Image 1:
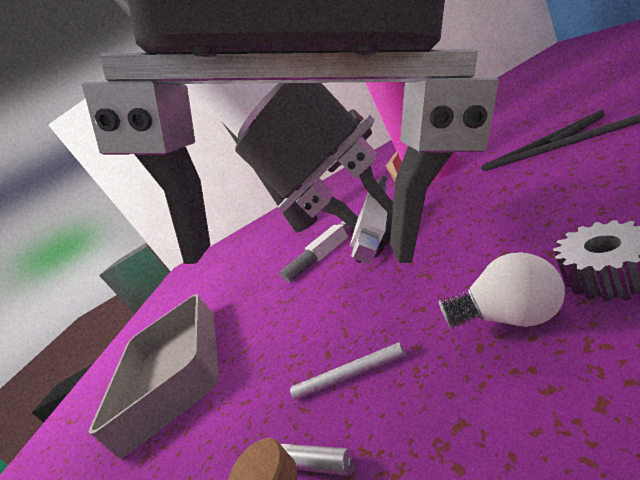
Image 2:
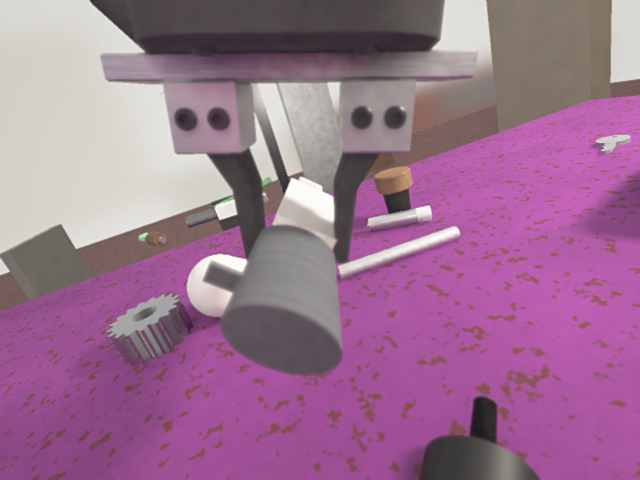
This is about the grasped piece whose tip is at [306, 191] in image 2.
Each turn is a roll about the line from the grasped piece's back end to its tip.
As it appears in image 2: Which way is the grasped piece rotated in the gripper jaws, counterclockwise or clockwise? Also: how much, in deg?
clockwise, 25°

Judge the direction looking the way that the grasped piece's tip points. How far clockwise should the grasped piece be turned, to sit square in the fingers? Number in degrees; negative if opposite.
-25
